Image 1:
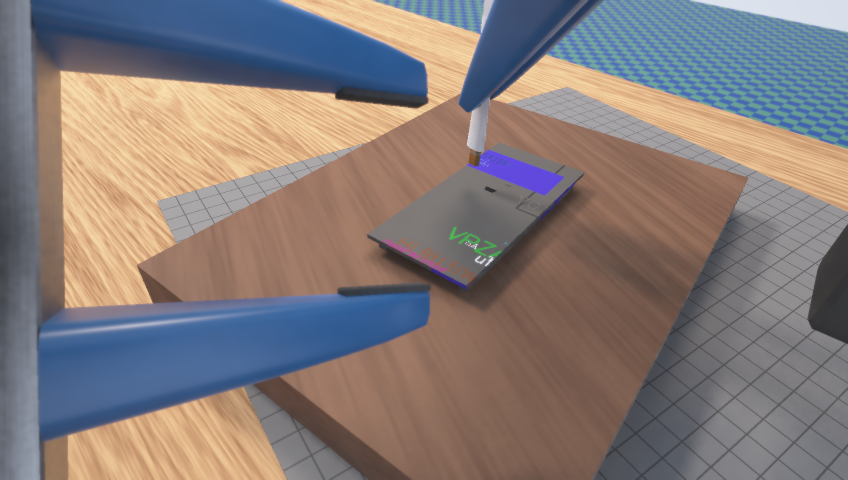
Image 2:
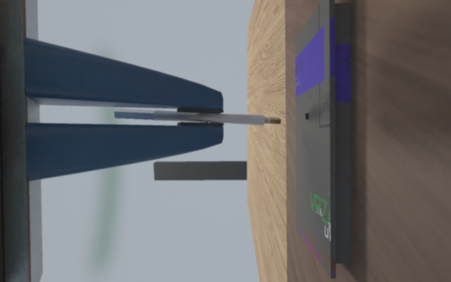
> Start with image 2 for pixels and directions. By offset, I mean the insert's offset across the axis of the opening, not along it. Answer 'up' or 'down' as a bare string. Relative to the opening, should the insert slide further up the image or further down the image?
up
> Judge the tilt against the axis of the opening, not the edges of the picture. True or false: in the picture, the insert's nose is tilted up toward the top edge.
False
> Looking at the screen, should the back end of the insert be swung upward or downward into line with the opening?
downward
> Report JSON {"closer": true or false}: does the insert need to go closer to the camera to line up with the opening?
{"closer": true}
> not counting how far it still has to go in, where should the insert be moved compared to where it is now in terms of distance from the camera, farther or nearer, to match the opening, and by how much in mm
nearer, 8 mm
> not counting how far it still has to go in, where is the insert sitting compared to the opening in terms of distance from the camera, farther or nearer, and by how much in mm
farther, 8 mm
